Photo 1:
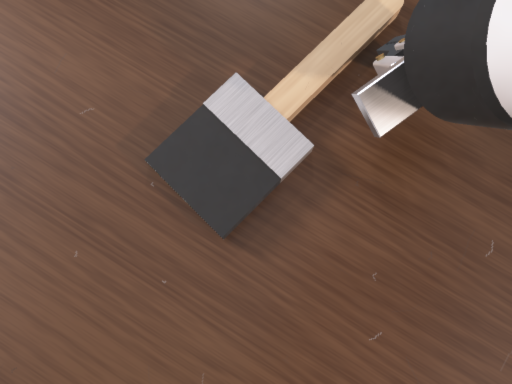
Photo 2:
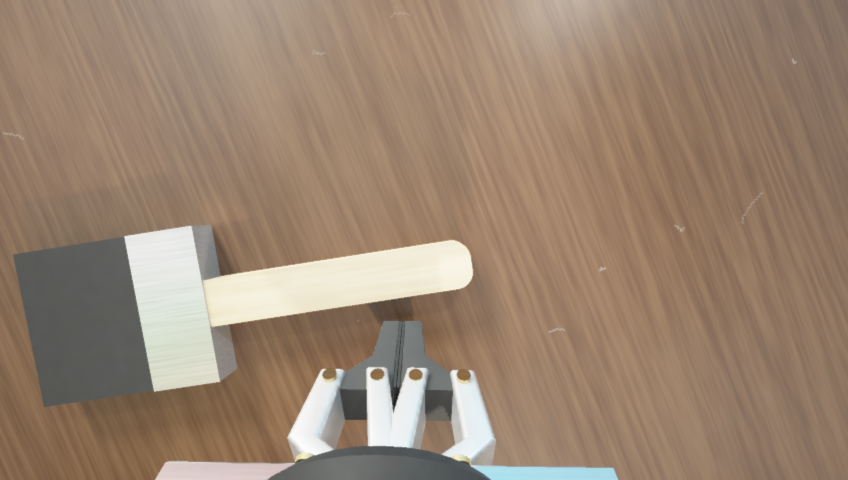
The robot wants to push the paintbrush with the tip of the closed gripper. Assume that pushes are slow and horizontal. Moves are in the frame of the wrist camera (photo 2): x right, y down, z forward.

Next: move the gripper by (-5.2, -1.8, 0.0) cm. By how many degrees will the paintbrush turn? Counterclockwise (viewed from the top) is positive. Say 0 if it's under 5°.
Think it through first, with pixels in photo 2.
The push goes from (403, 335) to (270, 290).
In photo 2, it goes mostly left.
The center of mass is at (202, 302). Projected to the push's height, it's at (198, 304).
The push's line passes above the center of mass.
Pushing left, above the center of mass, turns it counterclockwise.
Answer: 13
